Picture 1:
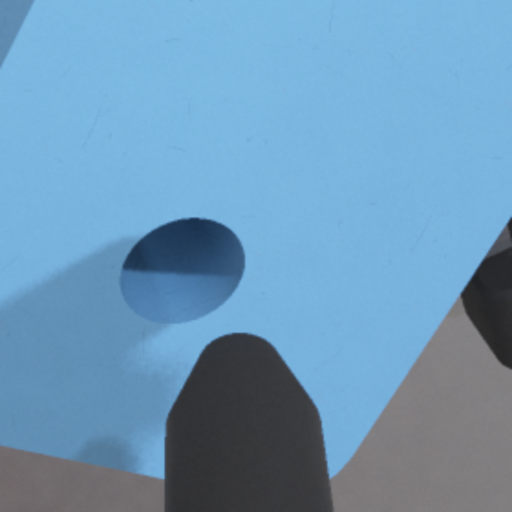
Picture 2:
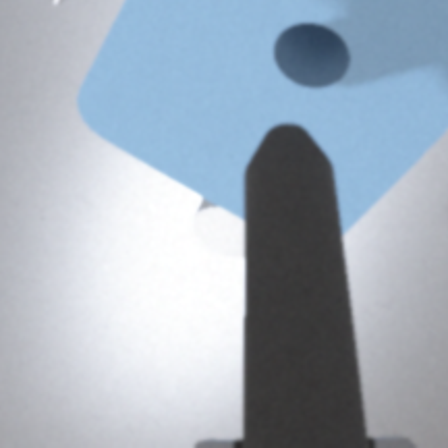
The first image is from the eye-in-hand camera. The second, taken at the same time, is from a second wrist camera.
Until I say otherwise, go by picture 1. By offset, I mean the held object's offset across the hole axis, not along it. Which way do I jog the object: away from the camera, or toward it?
away
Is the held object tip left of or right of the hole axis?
right
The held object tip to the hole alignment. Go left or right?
left
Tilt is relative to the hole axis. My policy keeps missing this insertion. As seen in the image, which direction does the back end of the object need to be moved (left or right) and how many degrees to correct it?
Right, 14 degrees
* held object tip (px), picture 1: (239, 365)
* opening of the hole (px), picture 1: (183, 271)
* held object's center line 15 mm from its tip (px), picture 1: (245, 460)
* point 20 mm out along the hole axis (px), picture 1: (223, 369)
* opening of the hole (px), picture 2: (311, 56)
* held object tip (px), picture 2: (287, 141)
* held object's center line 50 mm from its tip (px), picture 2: (299, 340)
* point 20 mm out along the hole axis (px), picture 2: (294, 108)
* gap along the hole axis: 25 mm
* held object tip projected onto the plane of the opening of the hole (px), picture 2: (309, 74)
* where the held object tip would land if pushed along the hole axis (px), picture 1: (185, 241)
